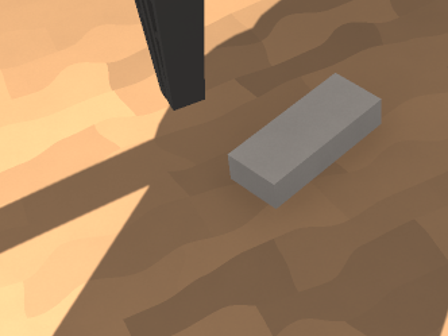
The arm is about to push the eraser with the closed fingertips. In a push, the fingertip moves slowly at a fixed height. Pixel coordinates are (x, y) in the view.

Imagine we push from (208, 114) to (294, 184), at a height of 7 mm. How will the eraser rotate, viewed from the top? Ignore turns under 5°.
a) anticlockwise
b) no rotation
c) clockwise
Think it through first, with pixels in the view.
In the view, it goes mostly right.
The center of mass is at (306, 138).
The push's line passes below the center of mass.
Pushing right, below the center of mass, turns it counterclockwise.
Answer: a
